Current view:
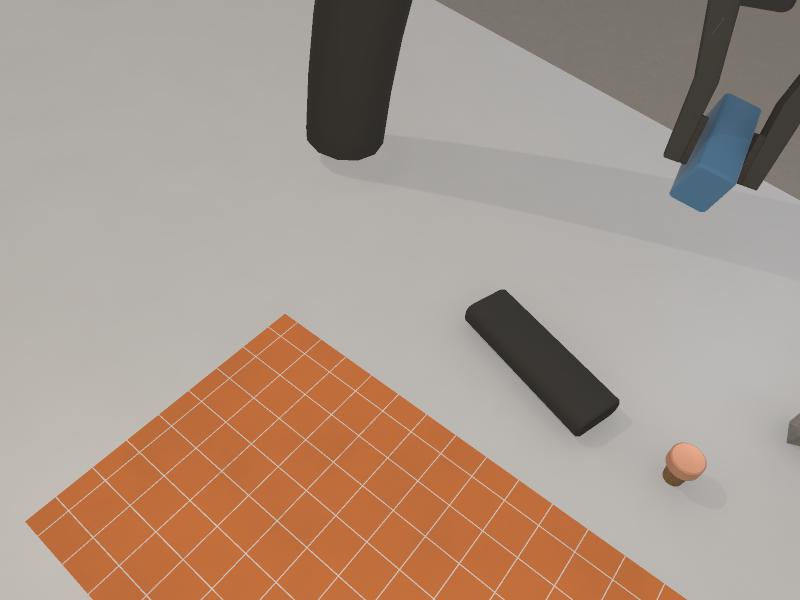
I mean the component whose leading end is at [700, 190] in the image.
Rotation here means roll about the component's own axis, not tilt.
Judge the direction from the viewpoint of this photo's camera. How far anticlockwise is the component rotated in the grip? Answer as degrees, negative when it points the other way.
-10
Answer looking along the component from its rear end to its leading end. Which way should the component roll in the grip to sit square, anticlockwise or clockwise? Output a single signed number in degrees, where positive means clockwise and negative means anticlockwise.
10
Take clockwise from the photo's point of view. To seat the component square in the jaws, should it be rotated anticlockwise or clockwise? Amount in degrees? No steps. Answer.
Anticlockwise, 10 degrees
